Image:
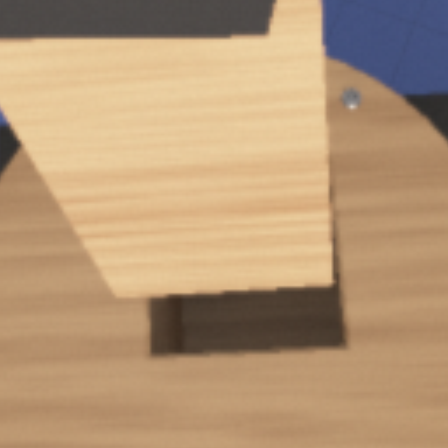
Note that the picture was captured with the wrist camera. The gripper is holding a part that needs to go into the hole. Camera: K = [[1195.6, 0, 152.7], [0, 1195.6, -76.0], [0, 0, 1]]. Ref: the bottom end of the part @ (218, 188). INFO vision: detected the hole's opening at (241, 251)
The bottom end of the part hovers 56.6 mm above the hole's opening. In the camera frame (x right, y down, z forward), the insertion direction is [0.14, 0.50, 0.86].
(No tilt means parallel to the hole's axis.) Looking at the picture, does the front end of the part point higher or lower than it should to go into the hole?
lower

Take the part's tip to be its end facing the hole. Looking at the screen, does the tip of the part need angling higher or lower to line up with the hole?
Higher

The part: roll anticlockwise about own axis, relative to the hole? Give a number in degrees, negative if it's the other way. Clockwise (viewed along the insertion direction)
0

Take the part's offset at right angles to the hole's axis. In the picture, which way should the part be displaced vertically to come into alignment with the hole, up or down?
Up

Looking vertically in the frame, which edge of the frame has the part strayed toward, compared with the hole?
The bottom edge

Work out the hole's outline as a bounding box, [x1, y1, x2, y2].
[145, 154, 345, 354]

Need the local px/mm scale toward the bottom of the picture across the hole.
4.4

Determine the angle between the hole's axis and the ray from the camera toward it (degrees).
15 degrees

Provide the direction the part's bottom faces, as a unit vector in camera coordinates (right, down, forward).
[0.14, 0.53, 0.84]

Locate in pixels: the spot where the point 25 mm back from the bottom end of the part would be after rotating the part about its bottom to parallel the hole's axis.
(205, 142)
